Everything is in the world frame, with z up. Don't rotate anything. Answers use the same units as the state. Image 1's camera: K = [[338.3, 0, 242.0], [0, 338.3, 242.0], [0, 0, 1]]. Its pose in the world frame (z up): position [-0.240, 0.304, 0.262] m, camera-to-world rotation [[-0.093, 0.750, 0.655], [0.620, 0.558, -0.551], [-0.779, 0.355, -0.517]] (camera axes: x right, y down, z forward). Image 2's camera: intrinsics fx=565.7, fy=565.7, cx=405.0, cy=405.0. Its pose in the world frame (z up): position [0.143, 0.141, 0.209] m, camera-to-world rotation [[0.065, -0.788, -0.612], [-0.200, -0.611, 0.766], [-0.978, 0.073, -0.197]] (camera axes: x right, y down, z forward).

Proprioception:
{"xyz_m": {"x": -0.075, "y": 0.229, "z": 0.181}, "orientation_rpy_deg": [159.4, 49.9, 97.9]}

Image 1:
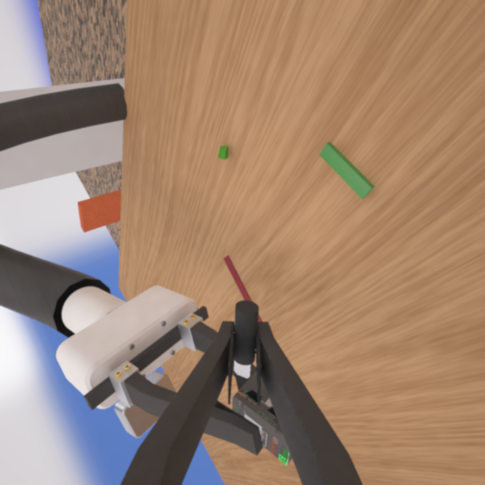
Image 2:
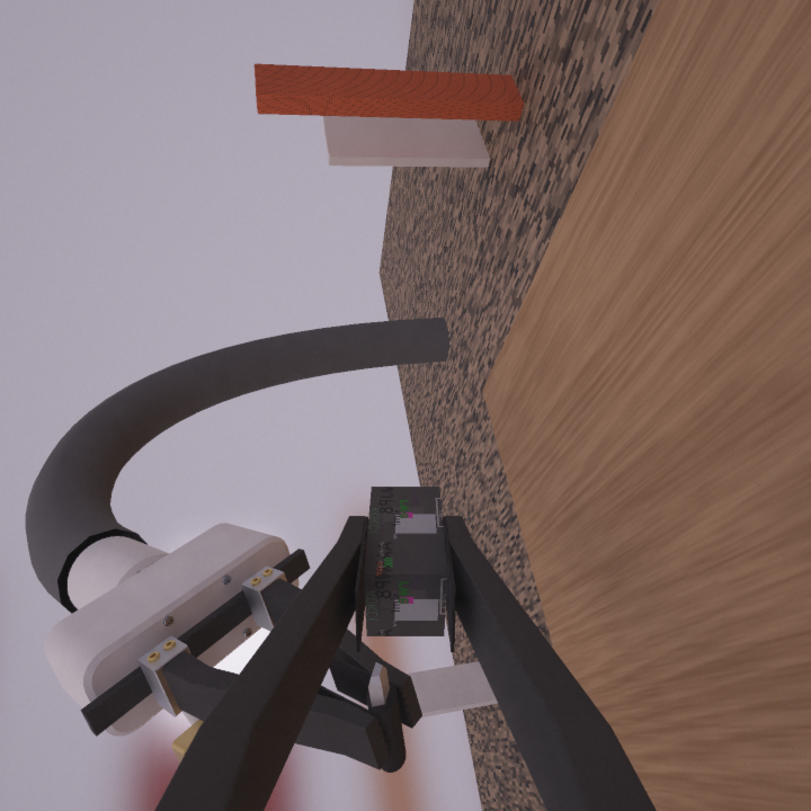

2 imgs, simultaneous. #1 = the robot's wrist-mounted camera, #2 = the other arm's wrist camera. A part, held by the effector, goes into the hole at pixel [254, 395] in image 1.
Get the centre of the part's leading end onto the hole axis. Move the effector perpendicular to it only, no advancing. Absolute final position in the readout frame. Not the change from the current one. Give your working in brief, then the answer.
Now at {"x": -0.075, "y": 0.229, "z": 0.181}
Move by {"x": 0.000, "y": 0.003, "z": -0.008}
x: -0.075 + 0.000 = -0.075
y: 0.229 + 0.003 = 0.232
z: 0.181 - 0.008 = 0.173
Final answer: {"x": -0.075, "y": 0.232, "z": 0.173}

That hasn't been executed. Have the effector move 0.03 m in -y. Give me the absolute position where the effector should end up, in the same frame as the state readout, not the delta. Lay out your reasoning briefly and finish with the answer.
Now at {"x": -0.075, "y": 0.229, "z": 0.181}
Move by {"x": 0.000, "y": -0.030, "z": 0.000}
x: -0.075 + 0.000 = -0.075
y: 0.229 - 0.030 = 0.199
z: 0.181 + 0.000 = 0.181
Final answer: {"x": -0.075, "y": 0.199, "z": 0.181}
